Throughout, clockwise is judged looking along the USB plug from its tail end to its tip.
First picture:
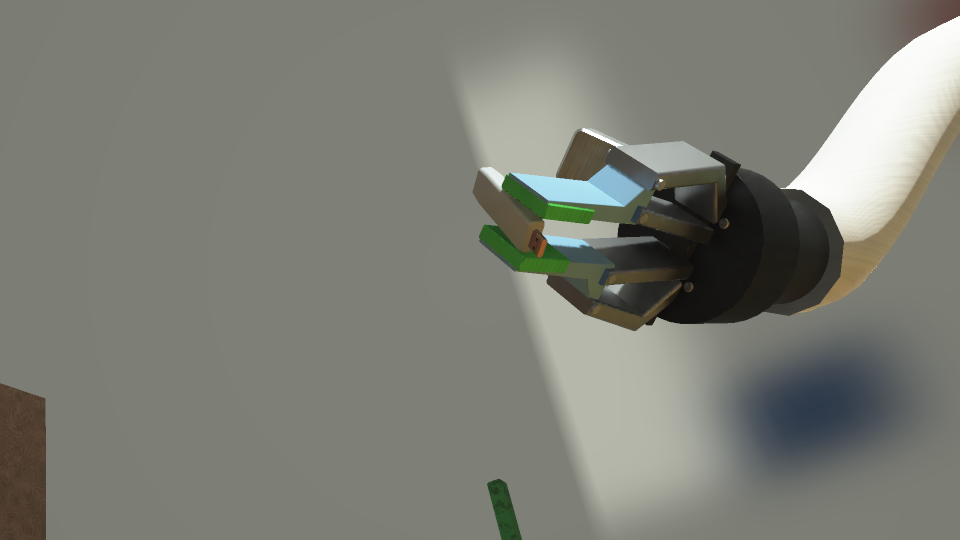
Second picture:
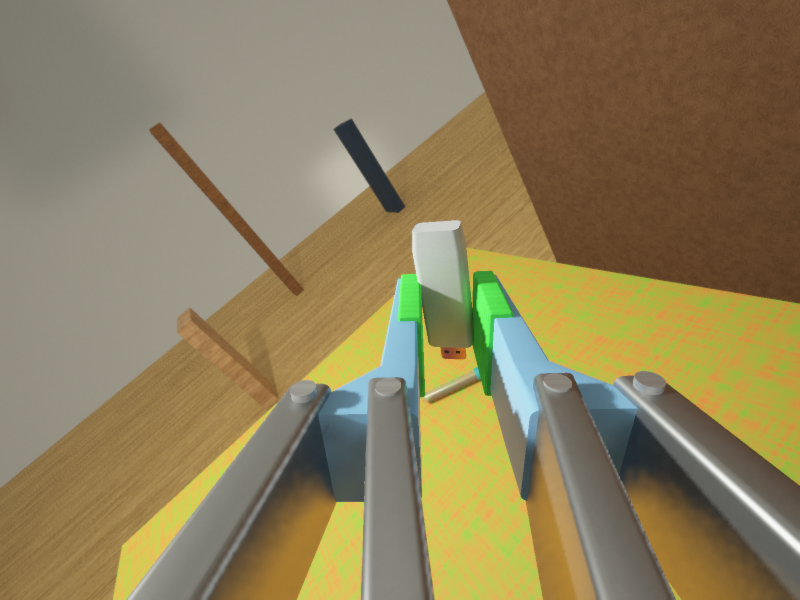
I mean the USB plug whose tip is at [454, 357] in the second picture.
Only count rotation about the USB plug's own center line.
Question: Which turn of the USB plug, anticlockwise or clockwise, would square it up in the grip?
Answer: anticlockwise
